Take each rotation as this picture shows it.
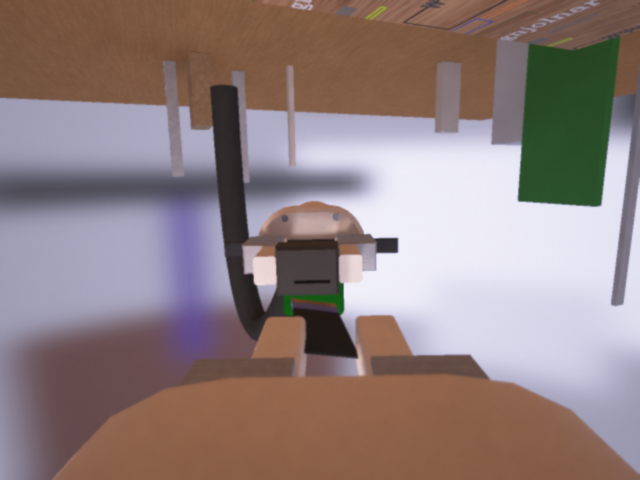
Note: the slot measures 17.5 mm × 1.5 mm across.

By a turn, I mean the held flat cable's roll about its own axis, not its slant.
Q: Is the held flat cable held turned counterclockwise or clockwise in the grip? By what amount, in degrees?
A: 11° clockwise

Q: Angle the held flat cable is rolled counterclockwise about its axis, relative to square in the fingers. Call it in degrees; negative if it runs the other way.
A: -11
